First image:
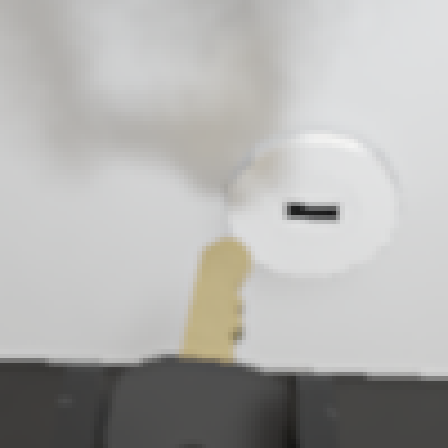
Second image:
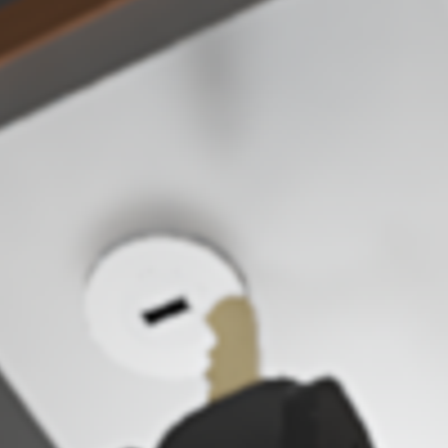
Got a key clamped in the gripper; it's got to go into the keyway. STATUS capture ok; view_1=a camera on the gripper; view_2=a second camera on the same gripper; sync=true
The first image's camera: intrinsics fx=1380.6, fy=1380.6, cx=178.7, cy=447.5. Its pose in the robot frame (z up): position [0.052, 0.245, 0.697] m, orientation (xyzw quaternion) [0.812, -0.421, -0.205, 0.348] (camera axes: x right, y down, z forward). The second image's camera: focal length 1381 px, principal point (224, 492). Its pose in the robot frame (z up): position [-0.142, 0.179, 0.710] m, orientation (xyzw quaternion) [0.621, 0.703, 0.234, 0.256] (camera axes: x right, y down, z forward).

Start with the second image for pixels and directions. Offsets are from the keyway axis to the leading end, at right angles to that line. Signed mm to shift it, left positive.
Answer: 8.2 mm

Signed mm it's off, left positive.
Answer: -8.2 mm

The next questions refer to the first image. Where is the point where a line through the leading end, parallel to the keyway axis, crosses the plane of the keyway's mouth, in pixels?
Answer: (231, 214)

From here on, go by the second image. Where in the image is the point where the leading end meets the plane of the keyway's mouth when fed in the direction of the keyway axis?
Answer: (231, 277)

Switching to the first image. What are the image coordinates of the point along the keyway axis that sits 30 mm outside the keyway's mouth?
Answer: (318, 369)

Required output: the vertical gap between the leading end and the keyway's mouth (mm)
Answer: 6.5 mm

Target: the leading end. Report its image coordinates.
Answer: (230, 245)

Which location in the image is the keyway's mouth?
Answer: (312, 211)

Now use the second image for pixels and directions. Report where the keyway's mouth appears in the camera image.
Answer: (165, 311)

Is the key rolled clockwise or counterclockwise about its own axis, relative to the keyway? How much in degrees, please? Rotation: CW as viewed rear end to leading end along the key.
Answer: 0°

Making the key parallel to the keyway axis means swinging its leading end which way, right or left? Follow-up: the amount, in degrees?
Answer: right, 5°

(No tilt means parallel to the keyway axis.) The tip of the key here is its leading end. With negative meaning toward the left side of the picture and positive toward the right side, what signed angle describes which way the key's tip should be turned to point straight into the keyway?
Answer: +5°

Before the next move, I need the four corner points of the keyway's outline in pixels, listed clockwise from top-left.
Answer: (137, 312), (184, 293), (194, 310), (147, 329)

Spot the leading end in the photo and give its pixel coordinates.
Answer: (228, 303)

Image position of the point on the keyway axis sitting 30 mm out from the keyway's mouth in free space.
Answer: (141, 446)

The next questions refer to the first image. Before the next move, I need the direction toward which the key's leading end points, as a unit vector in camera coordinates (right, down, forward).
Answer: [0.14, -0.73, 0.67]

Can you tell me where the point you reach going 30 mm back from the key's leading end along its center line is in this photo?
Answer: (200, 407)

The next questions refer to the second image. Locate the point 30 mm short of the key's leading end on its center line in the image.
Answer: (234, 436)

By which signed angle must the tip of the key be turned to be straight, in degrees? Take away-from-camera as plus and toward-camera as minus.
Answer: -3°

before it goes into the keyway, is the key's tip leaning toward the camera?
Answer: no

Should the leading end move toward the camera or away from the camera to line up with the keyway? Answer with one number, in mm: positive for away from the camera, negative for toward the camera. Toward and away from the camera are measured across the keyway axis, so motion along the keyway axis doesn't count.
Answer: 7.0
